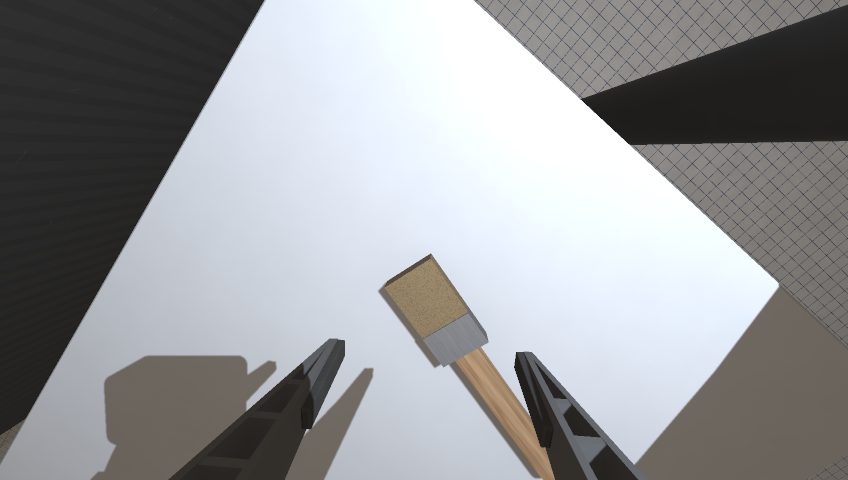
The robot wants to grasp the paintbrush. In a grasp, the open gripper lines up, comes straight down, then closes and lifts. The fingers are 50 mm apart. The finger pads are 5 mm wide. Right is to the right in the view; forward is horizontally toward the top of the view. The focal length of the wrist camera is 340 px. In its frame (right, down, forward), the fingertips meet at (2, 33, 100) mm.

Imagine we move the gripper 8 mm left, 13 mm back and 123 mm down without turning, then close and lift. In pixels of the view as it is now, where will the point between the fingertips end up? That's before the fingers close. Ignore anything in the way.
(423, 260)

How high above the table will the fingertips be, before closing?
9 mm

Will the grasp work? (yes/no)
no
